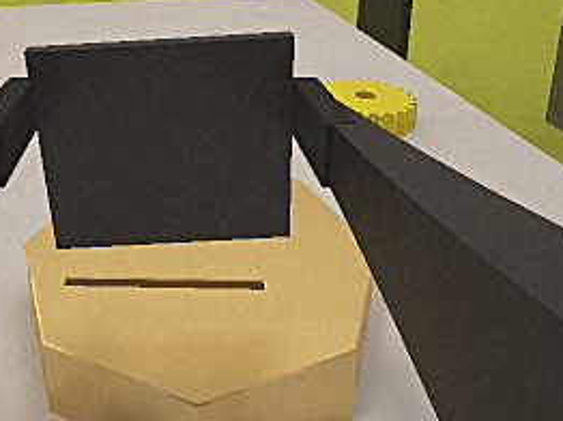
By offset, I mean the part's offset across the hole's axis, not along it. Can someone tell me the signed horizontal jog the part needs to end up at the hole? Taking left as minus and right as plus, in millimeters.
-3.0 mm

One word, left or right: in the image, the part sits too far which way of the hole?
right

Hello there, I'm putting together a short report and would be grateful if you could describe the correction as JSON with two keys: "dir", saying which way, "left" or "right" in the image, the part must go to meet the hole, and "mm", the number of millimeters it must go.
{"dir": "left", "mm": 3.0}

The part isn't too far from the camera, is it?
No, it isn't.

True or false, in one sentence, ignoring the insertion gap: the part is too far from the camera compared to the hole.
False, it is not too far from the camera.

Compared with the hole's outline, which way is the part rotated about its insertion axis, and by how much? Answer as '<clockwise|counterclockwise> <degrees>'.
counterclockwise 3

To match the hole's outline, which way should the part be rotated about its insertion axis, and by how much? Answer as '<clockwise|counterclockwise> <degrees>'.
clockwise 3

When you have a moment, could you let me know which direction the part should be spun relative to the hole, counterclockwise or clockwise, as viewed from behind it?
Clockwise

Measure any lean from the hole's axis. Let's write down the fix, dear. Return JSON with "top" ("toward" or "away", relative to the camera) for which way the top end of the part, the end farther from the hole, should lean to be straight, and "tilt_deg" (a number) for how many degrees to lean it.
{"top": "away", "tilt_deg": 5}

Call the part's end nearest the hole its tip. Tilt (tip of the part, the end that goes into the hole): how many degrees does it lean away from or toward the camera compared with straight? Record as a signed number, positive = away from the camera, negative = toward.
5°

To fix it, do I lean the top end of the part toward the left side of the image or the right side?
Right side
